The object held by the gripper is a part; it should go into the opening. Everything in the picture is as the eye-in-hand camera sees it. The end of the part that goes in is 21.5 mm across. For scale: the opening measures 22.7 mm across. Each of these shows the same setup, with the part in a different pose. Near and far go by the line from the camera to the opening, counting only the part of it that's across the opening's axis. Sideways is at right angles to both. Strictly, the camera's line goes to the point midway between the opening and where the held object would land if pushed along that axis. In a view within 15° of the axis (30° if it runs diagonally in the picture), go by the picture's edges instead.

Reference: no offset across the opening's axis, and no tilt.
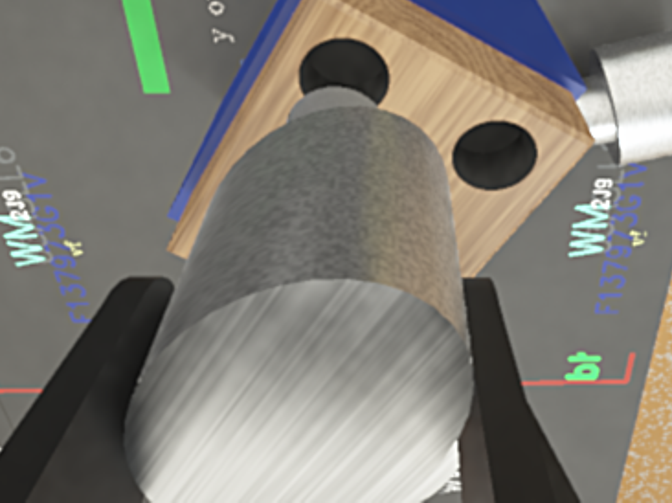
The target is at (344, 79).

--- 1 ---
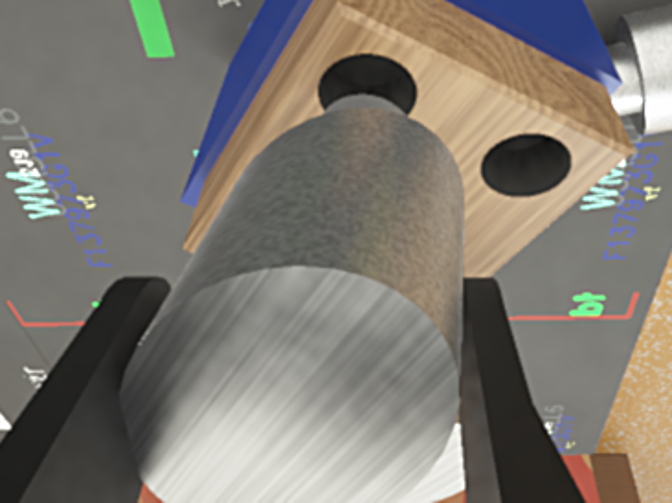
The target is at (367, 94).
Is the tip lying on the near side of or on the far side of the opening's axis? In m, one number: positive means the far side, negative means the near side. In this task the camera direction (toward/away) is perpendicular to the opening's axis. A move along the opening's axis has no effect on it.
+0.003
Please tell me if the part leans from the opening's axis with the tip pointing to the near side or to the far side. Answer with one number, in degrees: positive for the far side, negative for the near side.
+11
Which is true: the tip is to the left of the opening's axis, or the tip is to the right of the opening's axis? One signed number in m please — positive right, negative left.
0.000
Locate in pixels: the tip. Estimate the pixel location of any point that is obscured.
(366, 137)

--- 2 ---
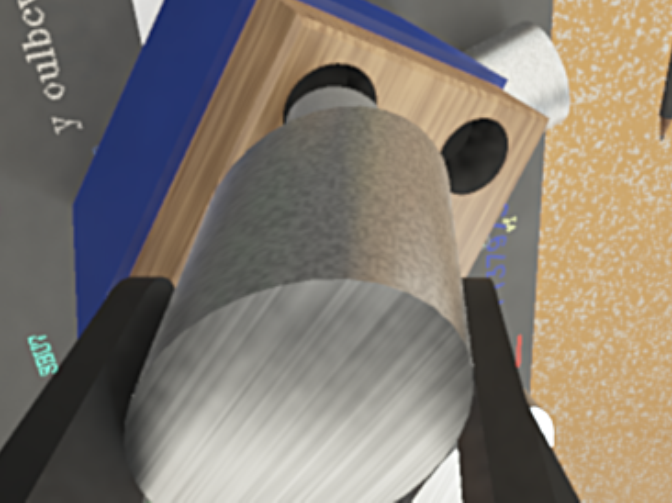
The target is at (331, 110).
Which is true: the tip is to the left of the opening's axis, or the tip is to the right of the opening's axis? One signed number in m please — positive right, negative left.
-0.002
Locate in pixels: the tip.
(336, 128)

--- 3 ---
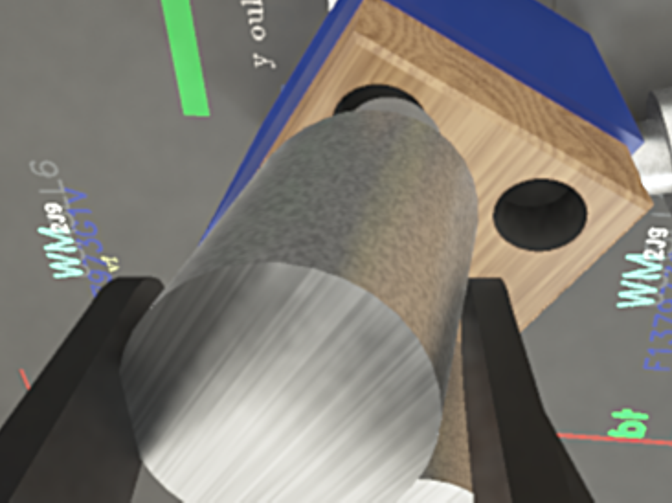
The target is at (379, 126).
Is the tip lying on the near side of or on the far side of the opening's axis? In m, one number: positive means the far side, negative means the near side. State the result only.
-0.004
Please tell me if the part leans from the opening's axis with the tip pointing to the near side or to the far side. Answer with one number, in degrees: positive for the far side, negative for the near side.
+1
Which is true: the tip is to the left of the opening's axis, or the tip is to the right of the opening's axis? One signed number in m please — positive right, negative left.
+0.004
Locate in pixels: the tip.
(394, 140)

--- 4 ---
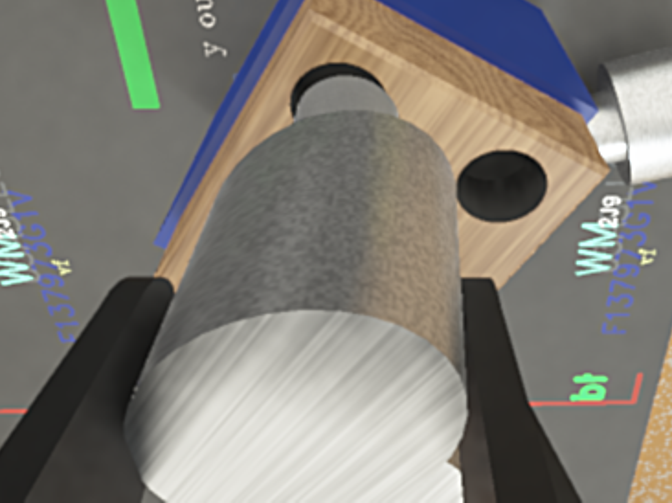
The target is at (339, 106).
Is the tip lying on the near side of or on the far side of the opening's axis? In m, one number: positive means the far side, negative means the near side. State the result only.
-0.004
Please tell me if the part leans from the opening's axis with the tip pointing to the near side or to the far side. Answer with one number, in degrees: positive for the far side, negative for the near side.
-5
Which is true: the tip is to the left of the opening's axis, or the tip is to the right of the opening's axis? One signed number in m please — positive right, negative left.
+0.002
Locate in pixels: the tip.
(348, 116)

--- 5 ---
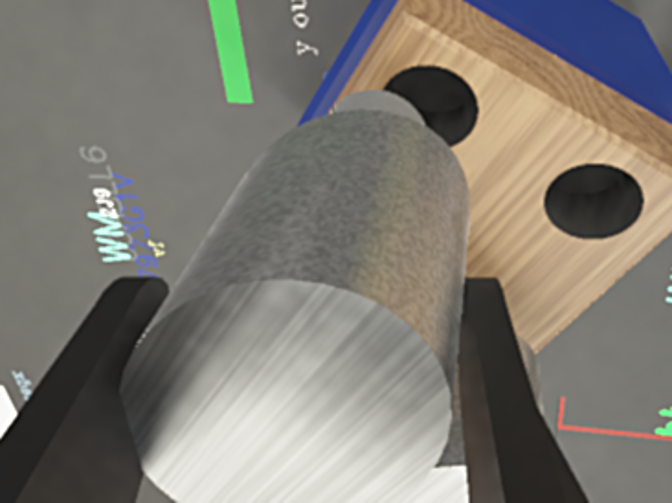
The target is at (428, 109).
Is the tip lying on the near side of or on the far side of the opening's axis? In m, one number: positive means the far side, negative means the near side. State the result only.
+0.002
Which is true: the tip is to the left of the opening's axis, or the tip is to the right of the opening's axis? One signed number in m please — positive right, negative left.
-0.010
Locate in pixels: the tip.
(377, 131)

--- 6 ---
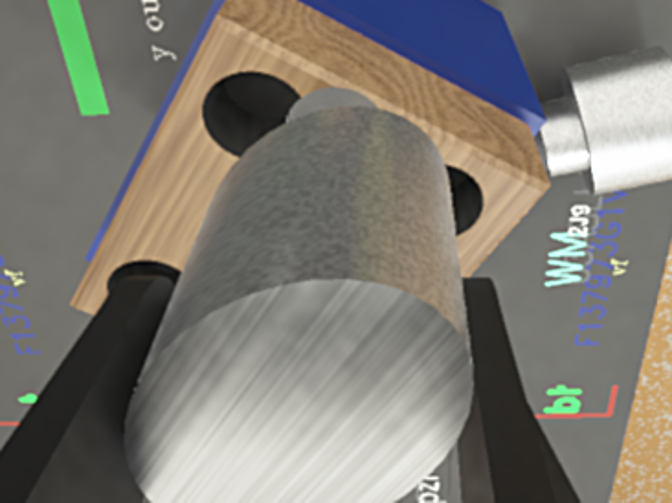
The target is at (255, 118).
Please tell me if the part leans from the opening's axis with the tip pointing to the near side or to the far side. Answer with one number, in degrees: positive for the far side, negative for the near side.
0
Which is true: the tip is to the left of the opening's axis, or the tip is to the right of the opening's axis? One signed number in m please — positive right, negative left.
+0.017
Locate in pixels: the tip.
(336, 128)
